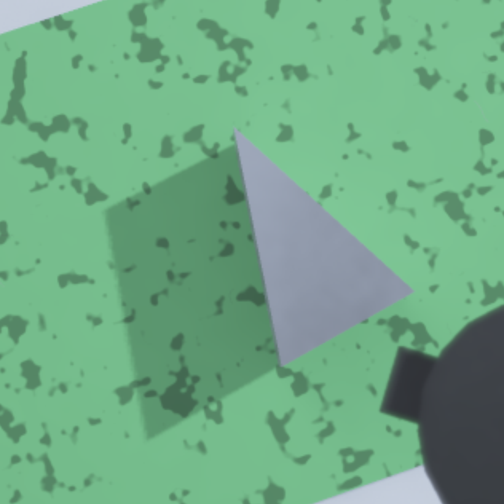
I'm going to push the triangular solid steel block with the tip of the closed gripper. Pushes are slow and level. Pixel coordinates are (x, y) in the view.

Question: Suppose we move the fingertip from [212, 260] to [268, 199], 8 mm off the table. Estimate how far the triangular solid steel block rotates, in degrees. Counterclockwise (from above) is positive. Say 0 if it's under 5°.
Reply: -34
